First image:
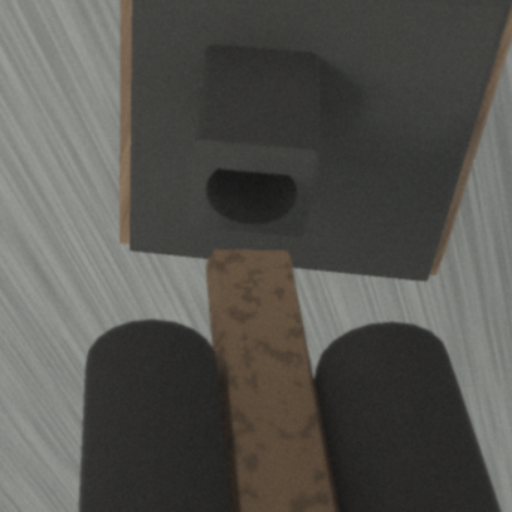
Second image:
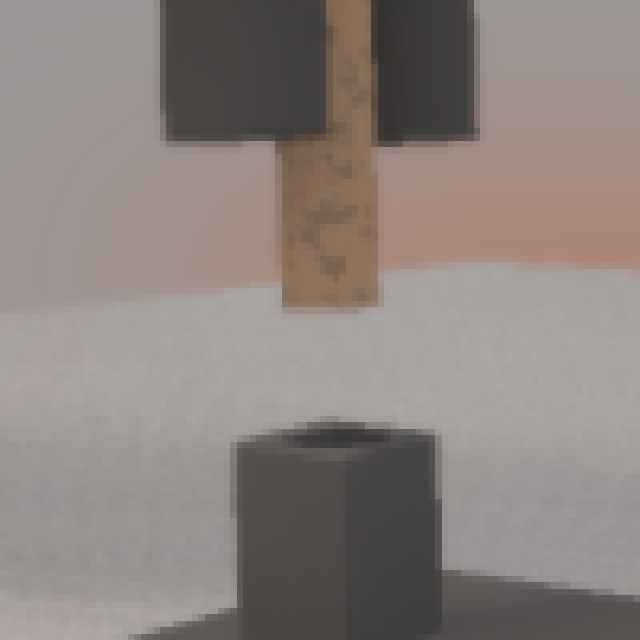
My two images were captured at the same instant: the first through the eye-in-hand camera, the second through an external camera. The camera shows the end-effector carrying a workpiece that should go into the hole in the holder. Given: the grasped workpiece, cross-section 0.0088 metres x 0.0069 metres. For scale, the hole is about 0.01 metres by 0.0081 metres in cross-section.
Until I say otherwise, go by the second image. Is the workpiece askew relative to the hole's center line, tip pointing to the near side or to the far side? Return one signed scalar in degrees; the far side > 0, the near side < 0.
-9

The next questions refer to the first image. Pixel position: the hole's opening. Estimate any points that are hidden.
[251, 192]

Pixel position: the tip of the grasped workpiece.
[248, 268]

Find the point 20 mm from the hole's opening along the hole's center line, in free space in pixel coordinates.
[242, 338]

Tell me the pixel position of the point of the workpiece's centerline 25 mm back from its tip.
[277, 478]

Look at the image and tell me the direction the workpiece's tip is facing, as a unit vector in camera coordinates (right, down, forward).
[0.00, -0.58, 0.82]

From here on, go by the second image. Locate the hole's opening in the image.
[335, 436]

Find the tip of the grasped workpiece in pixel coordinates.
[329, 309]

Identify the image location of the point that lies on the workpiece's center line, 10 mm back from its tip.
[326, 195]

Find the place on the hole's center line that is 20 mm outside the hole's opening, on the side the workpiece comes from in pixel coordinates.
[327, 212]

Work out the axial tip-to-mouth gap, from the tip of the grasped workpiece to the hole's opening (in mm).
11 mm

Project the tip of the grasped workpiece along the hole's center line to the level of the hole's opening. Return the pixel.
[333, 436]

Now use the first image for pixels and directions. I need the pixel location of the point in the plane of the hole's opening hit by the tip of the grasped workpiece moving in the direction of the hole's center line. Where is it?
[253, 190]
